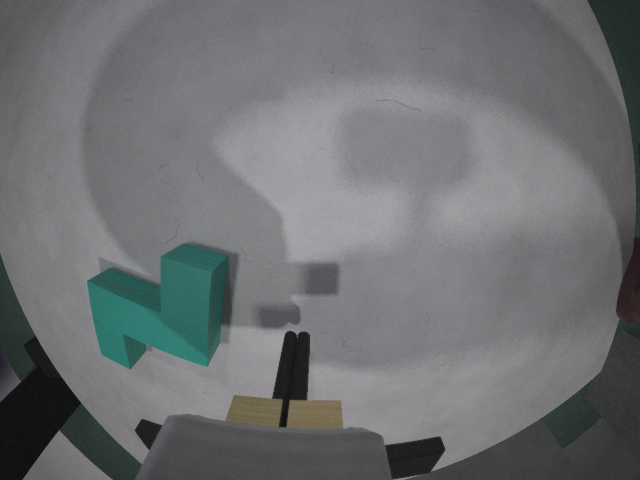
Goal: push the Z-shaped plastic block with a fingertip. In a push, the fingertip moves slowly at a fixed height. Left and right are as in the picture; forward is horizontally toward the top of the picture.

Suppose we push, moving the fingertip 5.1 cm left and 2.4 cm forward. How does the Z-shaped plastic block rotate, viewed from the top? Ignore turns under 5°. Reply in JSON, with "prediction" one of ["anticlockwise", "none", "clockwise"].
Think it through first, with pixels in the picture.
The push goes from (297, 339) to (188, 289).
In the picture, it goes mostly left.
The center of mass is at (150, 314). Projected to the push's height, it's at (147, 317).
The push's line passes above the center of mass.
Pushing left, above the center of mass, turns it counterclockwise.
Answer: {"prediction": "anticlockwise"}
